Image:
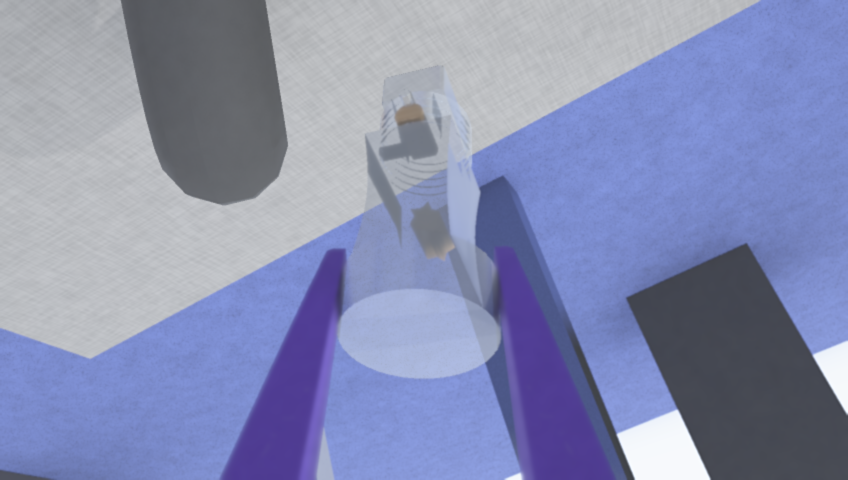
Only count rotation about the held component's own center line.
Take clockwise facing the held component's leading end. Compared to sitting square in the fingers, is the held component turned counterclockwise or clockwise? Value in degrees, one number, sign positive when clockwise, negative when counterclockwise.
16.3
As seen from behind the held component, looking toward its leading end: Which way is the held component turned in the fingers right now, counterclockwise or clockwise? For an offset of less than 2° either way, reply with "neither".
Counterclockwise
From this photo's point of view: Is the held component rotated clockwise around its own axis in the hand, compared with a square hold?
No
